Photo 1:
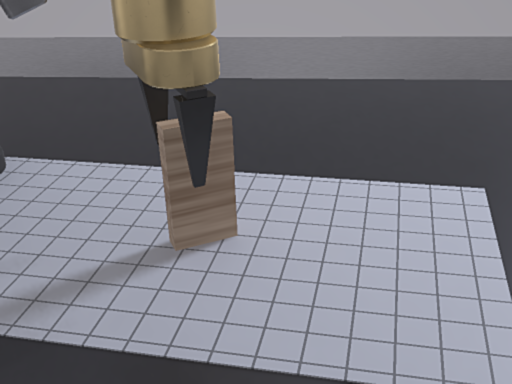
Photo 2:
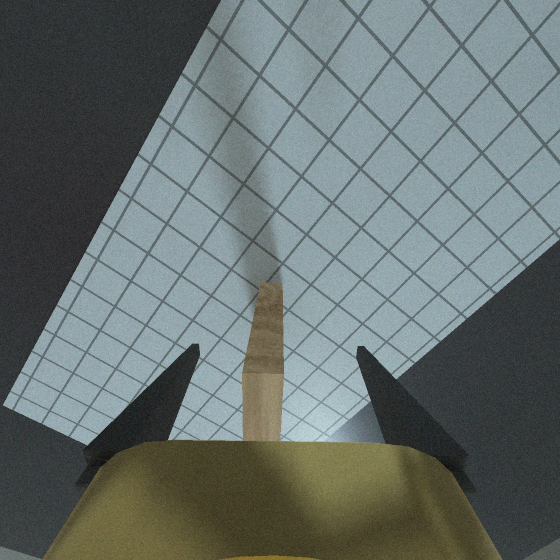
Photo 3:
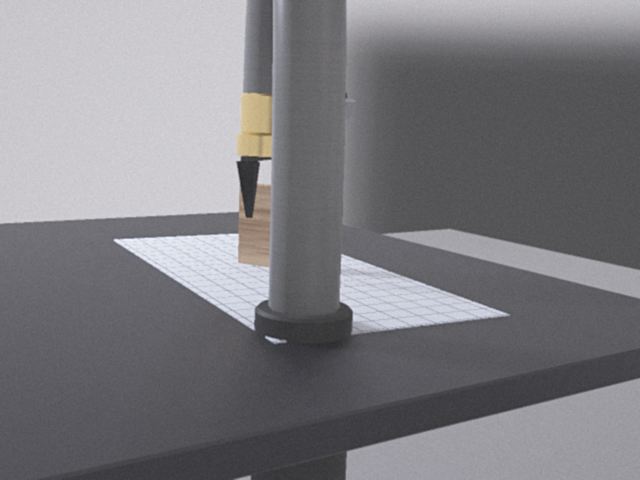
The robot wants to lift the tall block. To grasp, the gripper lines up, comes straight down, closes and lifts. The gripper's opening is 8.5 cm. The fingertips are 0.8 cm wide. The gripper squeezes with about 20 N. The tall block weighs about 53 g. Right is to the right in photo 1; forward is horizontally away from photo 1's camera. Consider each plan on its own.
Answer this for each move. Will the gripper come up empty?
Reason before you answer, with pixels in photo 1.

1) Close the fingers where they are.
Open fingertips: (162, 144) and (198, 185)
Their height above the table: 6.6 cm
Way in: clear.
The fingers overlap it by 3.5 cm from their tips.
Width at the pads: 1.9 cm
Once gripped, the pads press on it head-on.
Weight: about 53 g
Center of mass: (199, 181), 1.3 cm horizontally from the middle of where it's gripped
The pads can hold that.
Answer: No

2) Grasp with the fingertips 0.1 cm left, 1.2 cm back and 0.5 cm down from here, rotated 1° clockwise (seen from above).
Open fingertips: (160, 156) and (194, 200)
Their height above the table: 6.1 cm
Way in: clear.
The fingers overlap it by 4.0 cm from their tips.
Width at the pads: 1.8 cm
Once gripped, the pads press on it head-on.
Weight: about 53 g
Center of mass: (199, 181), 1.9 cm horizontally from the middle of where it's gripped
The pads can hold that.
Answer: No

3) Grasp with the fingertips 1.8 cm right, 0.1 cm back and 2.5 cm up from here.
Open fingertips: (182, 115) and (222, 152)
Their height above the table: 9.1 cm
Way in: clear.
The fingers overlap it by 1.0 cm from their tips.
Width at the pads: 1.6 cm
Once gripped, the pads press on it head-on.
Weight: about 53 g
Center of mass: (199, 181), 0.4 cm horizontally from the middle of where it's gripped
The pads can hold that.
Answer: No
